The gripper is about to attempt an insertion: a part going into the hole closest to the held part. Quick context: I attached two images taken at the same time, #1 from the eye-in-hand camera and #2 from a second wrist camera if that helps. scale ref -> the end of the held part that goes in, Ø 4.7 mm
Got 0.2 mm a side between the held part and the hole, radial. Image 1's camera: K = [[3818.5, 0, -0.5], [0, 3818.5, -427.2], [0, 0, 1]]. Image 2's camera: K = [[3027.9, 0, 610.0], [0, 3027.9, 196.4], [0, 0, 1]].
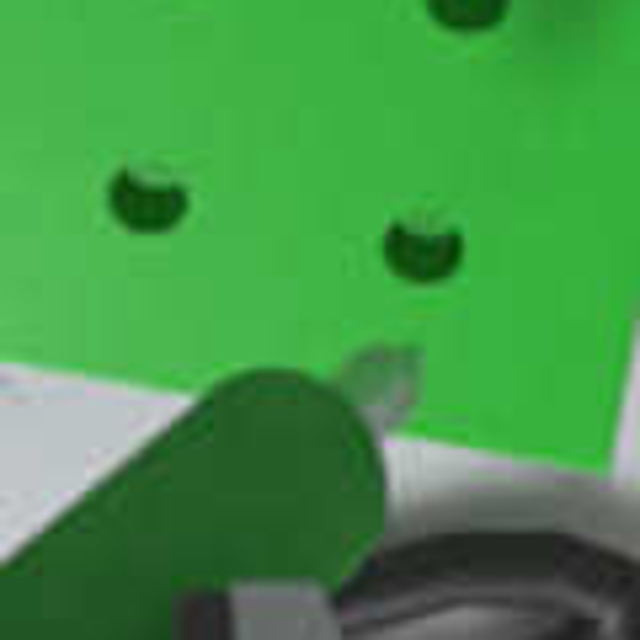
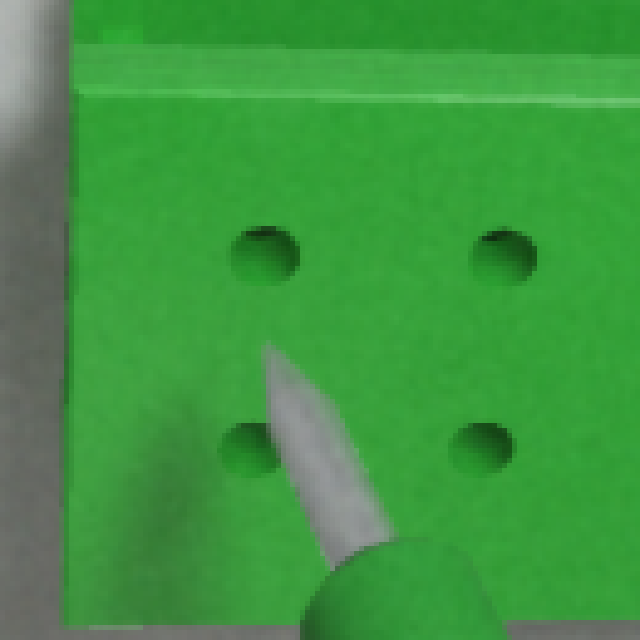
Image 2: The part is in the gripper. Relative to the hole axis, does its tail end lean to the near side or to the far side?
far side
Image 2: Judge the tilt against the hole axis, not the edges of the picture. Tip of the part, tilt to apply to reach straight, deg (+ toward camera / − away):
-12°
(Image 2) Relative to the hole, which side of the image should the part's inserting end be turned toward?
Right
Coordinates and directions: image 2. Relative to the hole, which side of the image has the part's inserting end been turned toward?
Left
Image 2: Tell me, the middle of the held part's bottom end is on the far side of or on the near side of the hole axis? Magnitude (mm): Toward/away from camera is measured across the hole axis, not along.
near side, 0.4 mm
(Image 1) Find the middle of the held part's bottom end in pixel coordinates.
[419, 349]
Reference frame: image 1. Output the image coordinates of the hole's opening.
[423, 248]
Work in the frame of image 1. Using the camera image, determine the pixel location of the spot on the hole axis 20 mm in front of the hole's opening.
[402, 422]
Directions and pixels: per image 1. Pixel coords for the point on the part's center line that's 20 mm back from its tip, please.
[305, 455]
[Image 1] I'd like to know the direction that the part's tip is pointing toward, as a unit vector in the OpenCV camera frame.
[0.40, -0.09, 0.91]
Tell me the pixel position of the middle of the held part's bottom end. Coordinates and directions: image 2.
[267, 346]
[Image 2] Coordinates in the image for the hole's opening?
[264, 256]
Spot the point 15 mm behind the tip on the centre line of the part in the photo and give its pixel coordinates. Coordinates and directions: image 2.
[342, 506]
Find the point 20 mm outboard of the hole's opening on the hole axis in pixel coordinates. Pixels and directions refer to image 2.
[282, 426]
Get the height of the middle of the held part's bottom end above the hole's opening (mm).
11.4 mm
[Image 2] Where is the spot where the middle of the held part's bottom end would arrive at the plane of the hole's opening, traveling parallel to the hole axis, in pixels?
[258, 253]
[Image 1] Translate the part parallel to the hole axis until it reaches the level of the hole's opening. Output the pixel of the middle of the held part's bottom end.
[430, 254]
